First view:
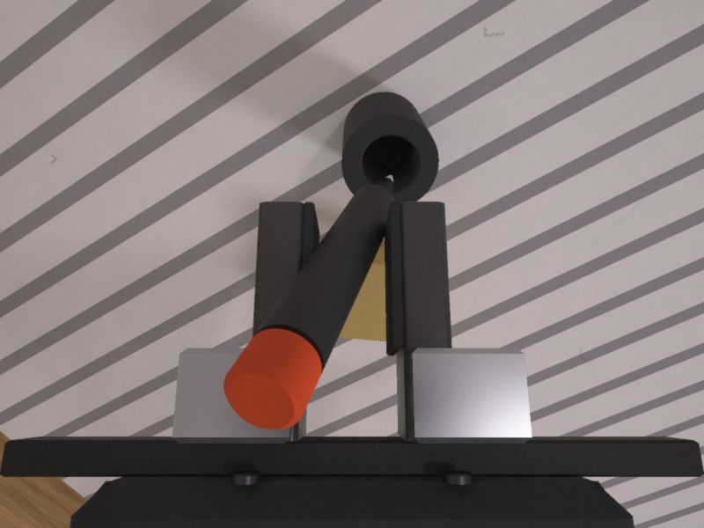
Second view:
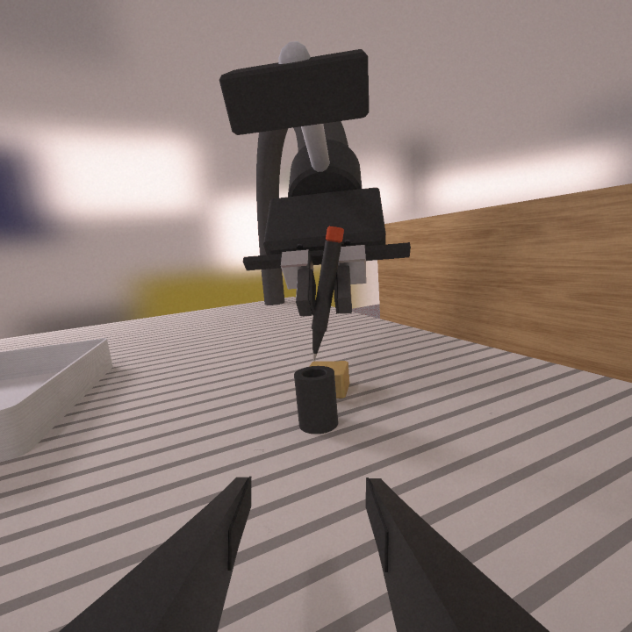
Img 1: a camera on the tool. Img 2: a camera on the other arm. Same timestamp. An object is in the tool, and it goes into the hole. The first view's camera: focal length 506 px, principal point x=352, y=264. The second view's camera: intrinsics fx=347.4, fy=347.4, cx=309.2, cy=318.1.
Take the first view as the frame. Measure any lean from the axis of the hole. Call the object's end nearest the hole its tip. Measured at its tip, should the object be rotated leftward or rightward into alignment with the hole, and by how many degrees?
Leftward, 13°
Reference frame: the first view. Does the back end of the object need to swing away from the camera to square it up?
Yes
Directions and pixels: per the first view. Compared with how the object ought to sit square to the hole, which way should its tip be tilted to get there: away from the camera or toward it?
Toward it
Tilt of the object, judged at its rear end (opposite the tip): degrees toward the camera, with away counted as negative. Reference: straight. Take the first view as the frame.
4°
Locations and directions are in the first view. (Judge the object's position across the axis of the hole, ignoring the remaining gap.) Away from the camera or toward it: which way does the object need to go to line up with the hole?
toward
